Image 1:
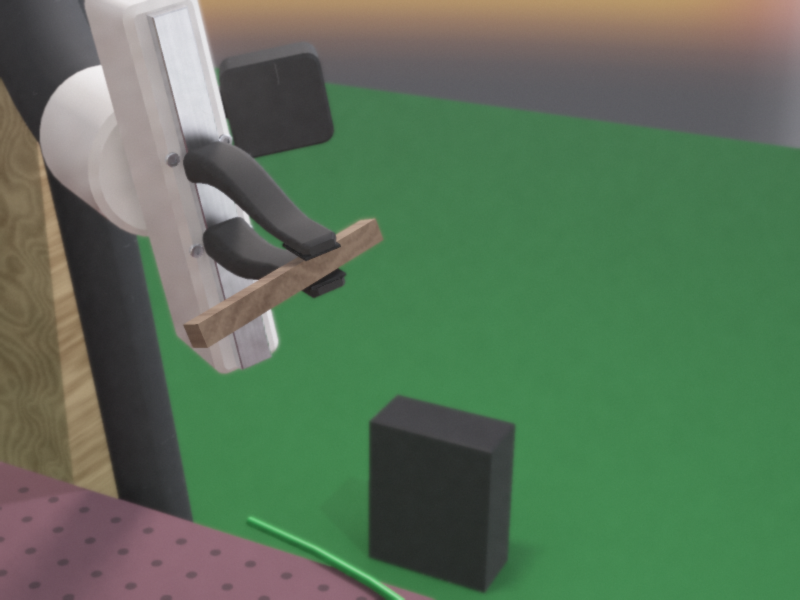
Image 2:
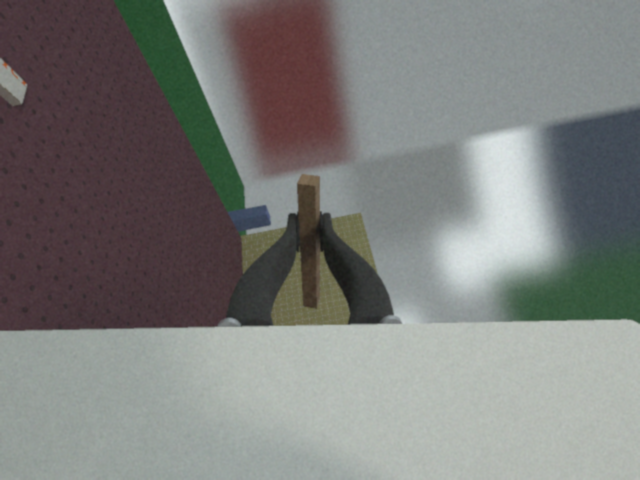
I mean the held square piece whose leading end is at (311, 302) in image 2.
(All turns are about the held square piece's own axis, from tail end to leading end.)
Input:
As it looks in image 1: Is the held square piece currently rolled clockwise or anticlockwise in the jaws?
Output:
Anticlockwise
